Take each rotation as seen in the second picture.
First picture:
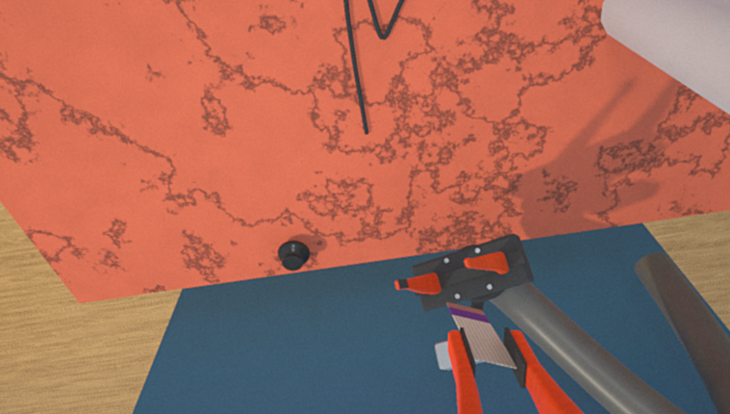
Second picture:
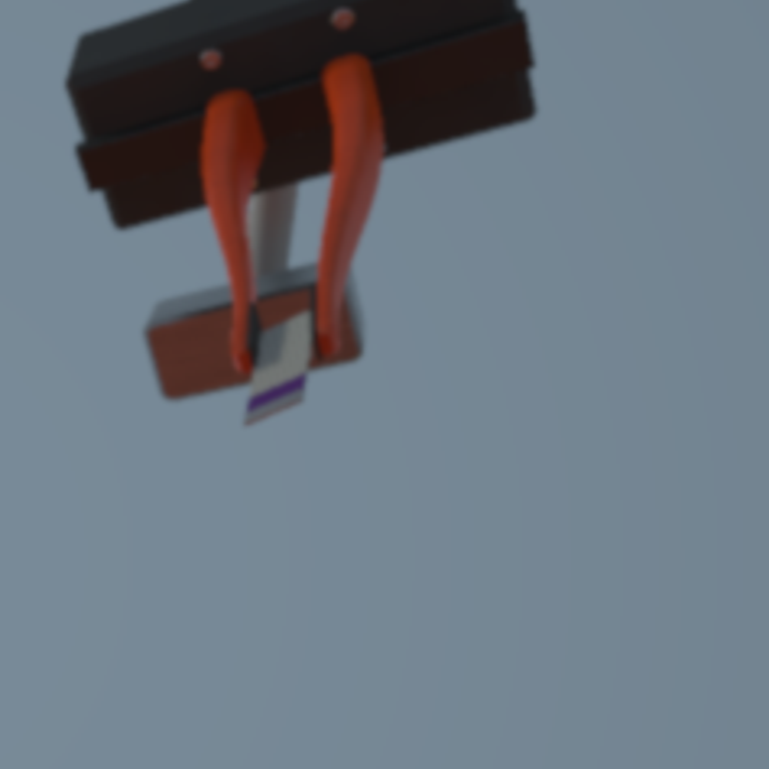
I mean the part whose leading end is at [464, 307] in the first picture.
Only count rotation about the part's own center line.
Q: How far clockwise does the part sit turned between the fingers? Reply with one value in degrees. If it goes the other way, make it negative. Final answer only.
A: -15

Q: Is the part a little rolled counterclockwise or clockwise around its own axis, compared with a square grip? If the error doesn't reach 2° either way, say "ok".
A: counterclockwise

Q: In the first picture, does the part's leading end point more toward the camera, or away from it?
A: away

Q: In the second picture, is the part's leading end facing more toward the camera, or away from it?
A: toward
